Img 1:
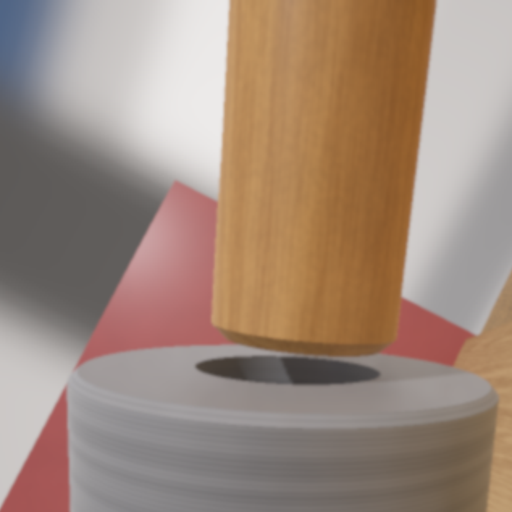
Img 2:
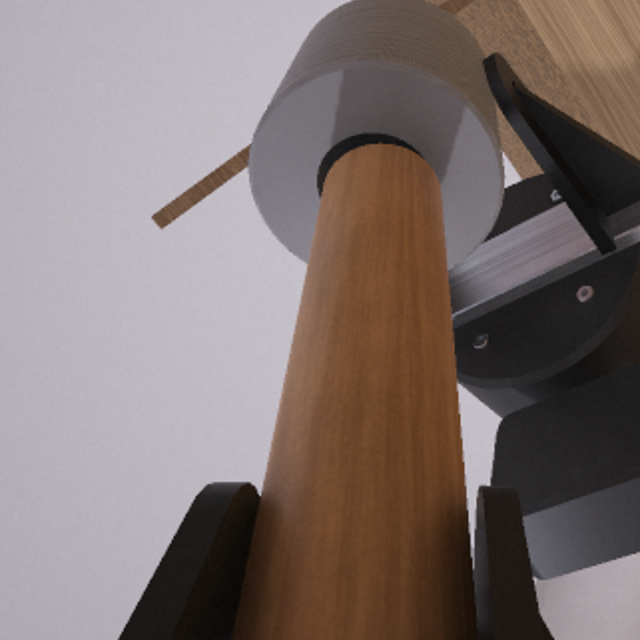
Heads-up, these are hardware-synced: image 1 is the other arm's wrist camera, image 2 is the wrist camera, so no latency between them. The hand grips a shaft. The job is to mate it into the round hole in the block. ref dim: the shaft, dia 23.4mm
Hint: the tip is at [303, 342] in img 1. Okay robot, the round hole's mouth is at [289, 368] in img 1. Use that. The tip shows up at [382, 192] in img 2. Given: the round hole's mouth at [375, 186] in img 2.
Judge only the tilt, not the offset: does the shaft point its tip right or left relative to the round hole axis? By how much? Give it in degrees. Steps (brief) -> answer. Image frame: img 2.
Tip at [382, 192]
50 mm back along its center line: [372, 371]
If it were straight, that would be at [354, 371]
The difference has a component of 18.3 px right
At about 7.19 px/mm, that's 18.3 / 7.19 = 2.5 mm
Its rear end leans asin(2.5 / 50) = 3° that way, so its tip points left
Answer: left, 3°
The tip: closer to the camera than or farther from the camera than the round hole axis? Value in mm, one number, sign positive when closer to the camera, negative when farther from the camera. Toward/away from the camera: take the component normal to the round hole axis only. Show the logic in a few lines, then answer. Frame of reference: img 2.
Img 2: tip at [382, 192], round hole at [375, 186]
Img 1: tip at [303, 342], round hole at [289, 368]
Let g be the gap along the axis, d the offset away from img 2's camera, and s the offset to the right in img 2
s ≈ 1.7 mm
In img 2 it looks 1.0 mm out along the axis: 0.5 g + 0.87 d - 0.01 s = 1.0
In img 1 it looks 3.3 mm out along the axis: 0.99 g - 0.1 d - 0.11 s = 3.3
Solving: g = 3.4 mm, d = -0.8 mm
Answer: 0.8
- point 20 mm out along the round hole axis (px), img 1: [295, 208]
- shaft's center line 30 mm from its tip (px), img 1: [325, 89]
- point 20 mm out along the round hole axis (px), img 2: [365, 240]
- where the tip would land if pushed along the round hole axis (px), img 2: [384, 184]
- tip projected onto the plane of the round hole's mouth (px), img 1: [302, 369]
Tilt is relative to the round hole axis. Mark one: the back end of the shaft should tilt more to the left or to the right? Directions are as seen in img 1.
left
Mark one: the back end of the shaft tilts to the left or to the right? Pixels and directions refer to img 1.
right
